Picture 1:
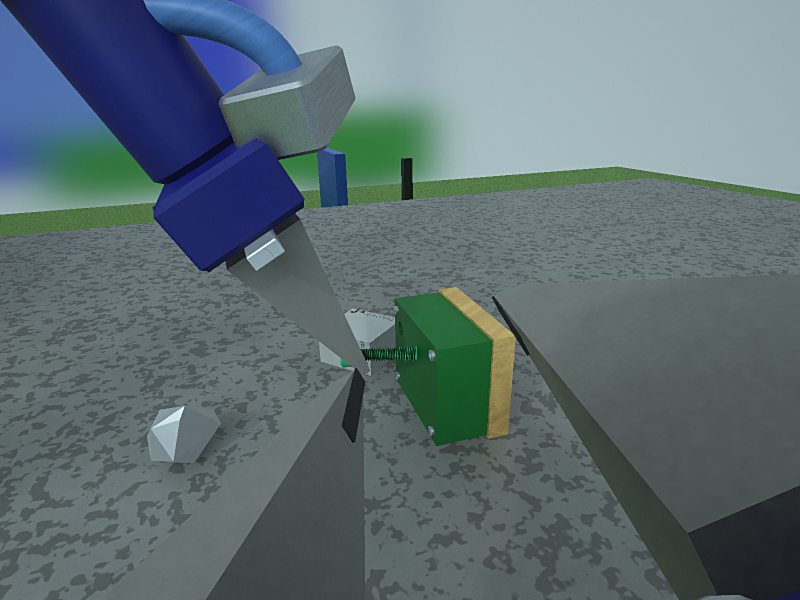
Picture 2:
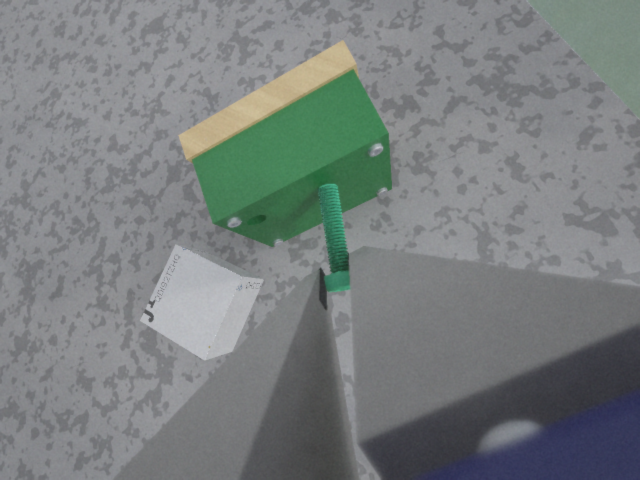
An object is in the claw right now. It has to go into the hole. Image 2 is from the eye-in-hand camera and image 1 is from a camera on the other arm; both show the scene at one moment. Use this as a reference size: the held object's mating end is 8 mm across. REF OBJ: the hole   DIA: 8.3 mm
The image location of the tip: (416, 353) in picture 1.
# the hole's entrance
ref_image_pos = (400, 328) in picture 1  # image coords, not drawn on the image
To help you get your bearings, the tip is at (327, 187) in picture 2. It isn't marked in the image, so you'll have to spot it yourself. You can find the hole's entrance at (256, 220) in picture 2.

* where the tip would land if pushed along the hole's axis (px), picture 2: (326, 185)
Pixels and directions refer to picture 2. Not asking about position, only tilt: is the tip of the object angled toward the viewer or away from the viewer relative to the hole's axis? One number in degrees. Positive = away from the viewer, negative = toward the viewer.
-2
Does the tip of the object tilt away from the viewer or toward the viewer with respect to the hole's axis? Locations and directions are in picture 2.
toward
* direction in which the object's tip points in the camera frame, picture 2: [-0.14, -0.96, 0.24]
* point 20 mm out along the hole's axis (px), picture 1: (366, 333)
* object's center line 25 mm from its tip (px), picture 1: (368, 354)
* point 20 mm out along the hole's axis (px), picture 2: (273, 265)
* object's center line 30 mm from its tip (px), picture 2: (339, 264)
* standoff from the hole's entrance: 1 mm
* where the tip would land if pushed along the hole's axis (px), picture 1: (418, 353)
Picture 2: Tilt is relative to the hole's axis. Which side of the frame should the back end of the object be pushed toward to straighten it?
Right
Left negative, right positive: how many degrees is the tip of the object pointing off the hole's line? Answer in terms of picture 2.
14°
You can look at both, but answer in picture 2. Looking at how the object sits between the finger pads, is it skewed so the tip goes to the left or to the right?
right
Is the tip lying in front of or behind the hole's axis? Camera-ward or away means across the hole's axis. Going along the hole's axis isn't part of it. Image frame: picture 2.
in front
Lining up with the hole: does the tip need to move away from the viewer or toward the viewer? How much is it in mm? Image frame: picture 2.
away, 6 mm
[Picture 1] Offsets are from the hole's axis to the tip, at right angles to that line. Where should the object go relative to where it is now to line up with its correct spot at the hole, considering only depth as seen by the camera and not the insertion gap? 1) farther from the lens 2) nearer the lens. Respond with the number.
1
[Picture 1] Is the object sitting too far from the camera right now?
No
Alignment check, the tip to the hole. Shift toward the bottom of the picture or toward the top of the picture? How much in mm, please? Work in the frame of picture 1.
up, 15 mm
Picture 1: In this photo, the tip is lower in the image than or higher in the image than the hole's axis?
lower
